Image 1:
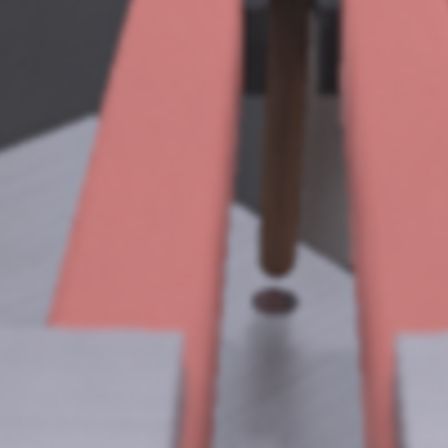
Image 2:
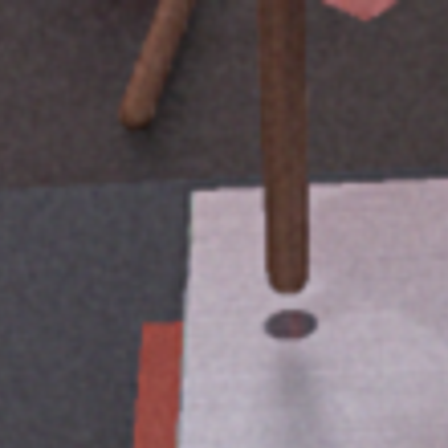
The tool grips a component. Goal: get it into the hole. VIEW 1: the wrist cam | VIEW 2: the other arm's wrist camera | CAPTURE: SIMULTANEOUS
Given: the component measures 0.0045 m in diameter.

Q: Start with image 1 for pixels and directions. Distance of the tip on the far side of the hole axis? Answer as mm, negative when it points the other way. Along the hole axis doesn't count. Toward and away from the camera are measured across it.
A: 0.0
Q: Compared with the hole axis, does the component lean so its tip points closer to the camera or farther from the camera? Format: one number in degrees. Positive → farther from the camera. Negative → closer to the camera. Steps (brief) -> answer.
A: If it were straight, the component would be seen about 54° from end-on
It's seen about 52° from end-on
Its upper end leans 54 - 52 = 2° closer to the camera, so its tip points farther from the camera
Answer: 2
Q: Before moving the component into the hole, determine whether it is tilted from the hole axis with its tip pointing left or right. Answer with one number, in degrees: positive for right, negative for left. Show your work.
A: Tip at (276, 275)
30 mm back along its center line: (288, 47)
If it were straight, that would be at (287, 42)
The difference has a component of 1.1 px right
At about 9.56 px/mm, that's 1.1 / 9.56 = 0.1 mm
Its upper end leans asin(0.1 / 30) = 0° that way
Answer: 0
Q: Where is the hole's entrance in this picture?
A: (274, 301)
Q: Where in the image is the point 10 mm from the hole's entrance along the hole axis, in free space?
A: (278, 230)
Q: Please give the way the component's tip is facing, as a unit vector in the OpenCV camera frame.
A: [-0.05, 0.90, 0.44]
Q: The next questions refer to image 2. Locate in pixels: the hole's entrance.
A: (290, 324)
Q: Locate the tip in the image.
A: (288, 292)
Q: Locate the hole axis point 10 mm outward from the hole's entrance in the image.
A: (285, 239)
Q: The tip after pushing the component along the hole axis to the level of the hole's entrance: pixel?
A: (290, 324)
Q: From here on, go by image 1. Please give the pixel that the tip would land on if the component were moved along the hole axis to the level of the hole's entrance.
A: (274, 301)
